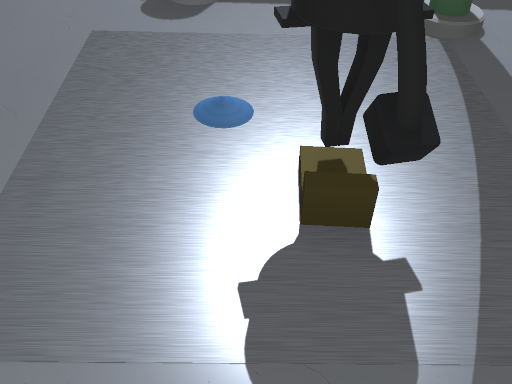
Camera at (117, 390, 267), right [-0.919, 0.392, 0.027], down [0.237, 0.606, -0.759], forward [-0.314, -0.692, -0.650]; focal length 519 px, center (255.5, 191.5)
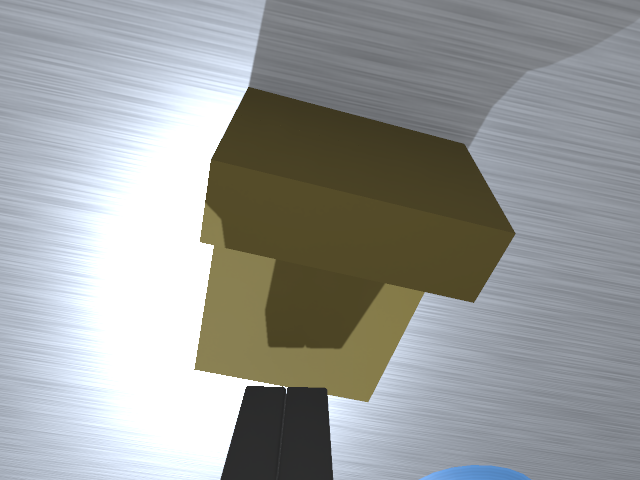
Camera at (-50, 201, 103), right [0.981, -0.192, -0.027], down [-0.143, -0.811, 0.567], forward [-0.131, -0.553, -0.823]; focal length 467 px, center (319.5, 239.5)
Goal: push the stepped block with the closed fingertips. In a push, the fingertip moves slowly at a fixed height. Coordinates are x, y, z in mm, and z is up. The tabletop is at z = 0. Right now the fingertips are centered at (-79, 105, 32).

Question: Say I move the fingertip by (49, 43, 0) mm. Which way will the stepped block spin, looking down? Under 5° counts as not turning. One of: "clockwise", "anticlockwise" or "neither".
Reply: anticlockwise

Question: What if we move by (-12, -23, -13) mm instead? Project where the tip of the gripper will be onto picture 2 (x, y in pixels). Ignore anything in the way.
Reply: (268, 417)

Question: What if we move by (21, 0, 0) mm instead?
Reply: (370, 397)

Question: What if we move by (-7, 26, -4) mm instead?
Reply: (233, 319)
